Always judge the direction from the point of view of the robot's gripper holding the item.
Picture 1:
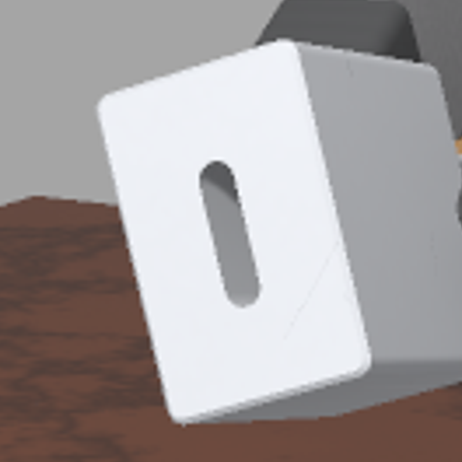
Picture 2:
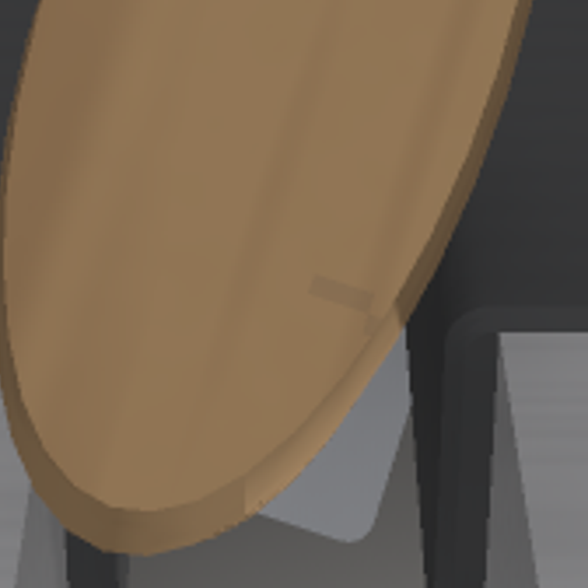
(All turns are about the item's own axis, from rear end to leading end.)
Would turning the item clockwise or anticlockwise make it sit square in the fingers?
Anticlockwise
